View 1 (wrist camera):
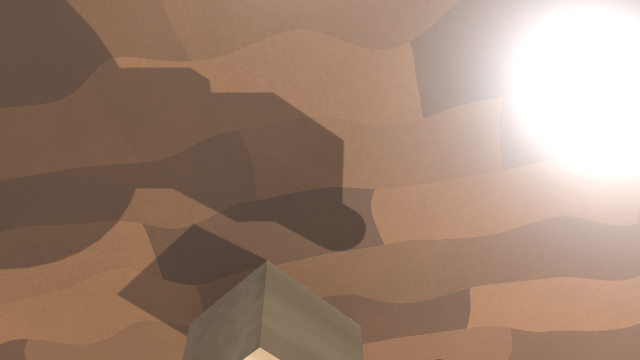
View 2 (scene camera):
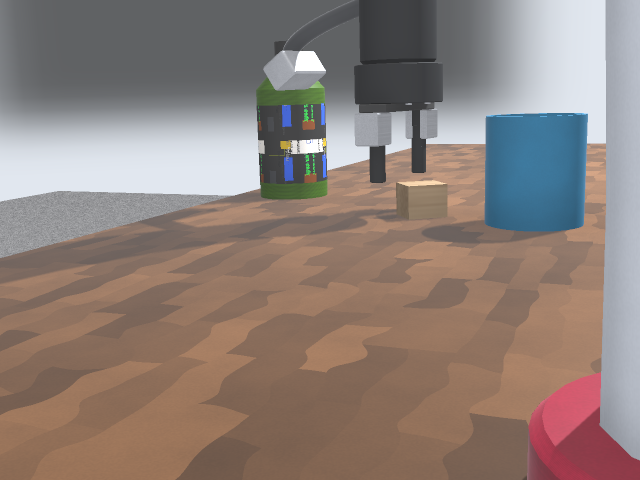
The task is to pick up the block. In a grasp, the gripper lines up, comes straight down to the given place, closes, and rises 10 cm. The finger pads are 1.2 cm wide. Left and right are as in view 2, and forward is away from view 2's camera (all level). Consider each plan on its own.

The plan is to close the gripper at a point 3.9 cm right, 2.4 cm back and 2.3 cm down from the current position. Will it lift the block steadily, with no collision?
No

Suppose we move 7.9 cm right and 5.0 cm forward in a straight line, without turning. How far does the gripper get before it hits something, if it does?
All the way

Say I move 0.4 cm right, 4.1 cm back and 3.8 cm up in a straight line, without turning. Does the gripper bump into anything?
No

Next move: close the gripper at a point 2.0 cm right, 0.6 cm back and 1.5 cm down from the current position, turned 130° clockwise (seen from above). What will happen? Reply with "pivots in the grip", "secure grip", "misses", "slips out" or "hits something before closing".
secure grip

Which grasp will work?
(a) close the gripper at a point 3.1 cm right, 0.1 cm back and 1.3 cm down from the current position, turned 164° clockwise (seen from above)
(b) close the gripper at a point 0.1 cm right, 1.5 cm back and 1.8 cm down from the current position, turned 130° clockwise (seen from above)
(b)

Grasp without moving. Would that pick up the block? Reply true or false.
false

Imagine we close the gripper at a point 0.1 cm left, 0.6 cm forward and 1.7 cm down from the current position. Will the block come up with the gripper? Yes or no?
No
